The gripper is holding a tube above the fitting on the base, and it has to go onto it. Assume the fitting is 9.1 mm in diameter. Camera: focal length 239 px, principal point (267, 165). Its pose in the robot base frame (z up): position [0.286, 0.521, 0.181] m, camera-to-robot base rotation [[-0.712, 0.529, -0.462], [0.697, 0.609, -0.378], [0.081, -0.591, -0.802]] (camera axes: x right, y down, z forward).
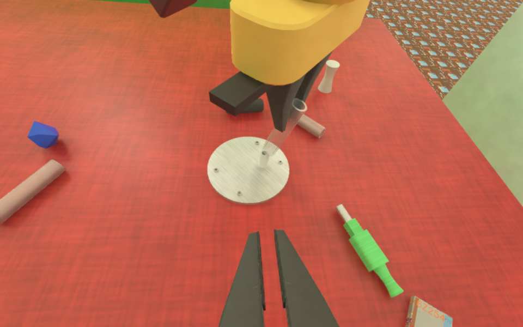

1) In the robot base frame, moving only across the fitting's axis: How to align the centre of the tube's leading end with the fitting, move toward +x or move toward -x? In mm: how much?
+x, 1.8 mm
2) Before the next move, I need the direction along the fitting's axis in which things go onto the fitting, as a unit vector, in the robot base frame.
[0.00, 0.00, -1.00]
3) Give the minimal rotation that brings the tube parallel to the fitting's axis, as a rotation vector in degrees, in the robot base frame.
[13, 12, 0]
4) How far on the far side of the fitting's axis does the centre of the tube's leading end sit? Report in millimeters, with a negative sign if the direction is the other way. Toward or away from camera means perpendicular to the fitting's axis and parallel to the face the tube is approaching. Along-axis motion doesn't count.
-0.5
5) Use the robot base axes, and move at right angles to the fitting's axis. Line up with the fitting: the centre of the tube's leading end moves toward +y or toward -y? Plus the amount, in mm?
-y, 2.8 mm
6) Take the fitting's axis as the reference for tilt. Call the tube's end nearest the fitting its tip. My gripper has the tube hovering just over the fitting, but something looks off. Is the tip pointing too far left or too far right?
Too far left.
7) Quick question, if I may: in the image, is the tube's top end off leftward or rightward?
It is off 18° rightward.
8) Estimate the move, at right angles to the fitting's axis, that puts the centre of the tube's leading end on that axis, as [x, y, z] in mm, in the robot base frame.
[1.8, -2.8, 0.0]
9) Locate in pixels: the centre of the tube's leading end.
(268, 150)
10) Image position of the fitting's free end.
(264, 152)
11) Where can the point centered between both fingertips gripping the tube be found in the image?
(286, 122)
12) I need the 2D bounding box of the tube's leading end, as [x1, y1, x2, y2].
[261, 144, 275, 156]
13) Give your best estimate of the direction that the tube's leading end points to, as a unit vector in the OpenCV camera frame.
[-0.38, 0.53, 0.76]
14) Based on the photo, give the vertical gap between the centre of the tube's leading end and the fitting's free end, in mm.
4.4 mm
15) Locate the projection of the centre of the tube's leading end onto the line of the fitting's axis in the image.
(264, 149)
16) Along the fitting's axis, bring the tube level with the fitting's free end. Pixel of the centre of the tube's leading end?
(268, 153)
